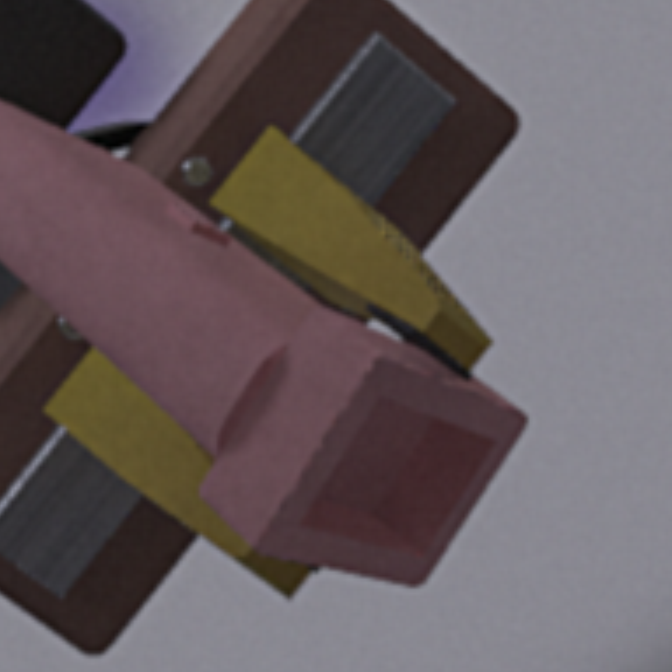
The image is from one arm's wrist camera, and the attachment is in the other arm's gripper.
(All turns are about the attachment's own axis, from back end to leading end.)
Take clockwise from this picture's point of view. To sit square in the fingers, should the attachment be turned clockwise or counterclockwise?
Clockwise

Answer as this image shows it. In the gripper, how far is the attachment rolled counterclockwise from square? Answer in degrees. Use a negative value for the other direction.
10

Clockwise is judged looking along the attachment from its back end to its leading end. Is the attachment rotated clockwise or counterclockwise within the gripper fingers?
Clockwise

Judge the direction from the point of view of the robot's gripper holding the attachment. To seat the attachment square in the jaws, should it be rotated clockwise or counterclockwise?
Counterclockwise
